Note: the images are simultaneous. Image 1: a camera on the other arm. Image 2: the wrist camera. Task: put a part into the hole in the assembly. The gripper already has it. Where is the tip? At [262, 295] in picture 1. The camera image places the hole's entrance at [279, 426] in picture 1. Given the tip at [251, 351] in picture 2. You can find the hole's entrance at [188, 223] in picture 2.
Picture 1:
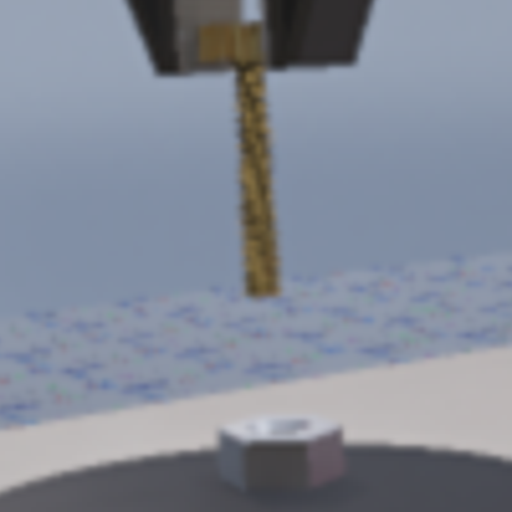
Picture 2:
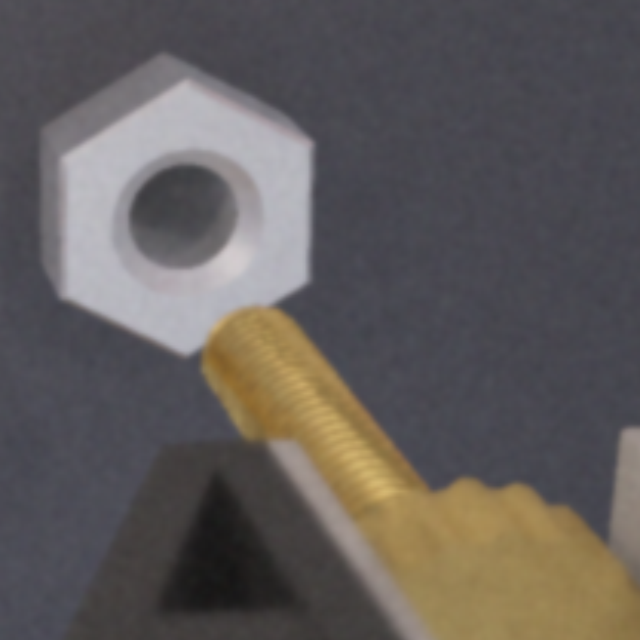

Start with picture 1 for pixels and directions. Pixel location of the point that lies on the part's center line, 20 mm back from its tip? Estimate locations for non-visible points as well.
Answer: [255, 160]
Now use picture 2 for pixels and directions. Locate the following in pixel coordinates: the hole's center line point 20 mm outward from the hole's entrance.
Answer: [267, 328]
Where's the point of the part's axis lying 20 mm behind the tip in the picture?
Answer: [353, 492]
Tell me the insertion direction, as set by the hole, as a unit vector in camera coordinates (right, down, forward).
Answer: [-0.06, -0.32, 0.95]
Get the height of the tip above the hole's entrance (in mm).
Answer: 19.9
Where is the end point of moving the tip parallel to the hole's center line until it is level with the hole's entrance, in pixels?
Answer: [174, 244]
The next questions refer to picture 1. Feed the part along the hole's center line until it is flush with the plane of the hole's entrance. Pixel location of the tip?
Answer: [269, 427]
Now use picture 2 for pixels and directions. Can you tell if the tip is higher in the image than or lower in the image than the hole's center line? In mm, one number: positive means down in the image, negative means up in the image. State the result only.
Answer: 1.4
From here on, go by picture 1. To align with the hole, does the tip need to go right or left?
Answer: Right
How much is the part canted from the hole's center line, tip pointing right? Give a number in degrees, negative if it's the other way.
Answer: 0
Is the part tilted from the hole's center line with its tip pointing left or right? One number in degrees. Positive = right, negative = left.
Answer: 0
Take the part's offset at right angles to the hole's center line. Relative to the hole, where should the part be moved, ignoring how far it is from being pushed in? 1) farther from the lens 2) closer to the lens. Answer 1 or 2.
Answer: 1
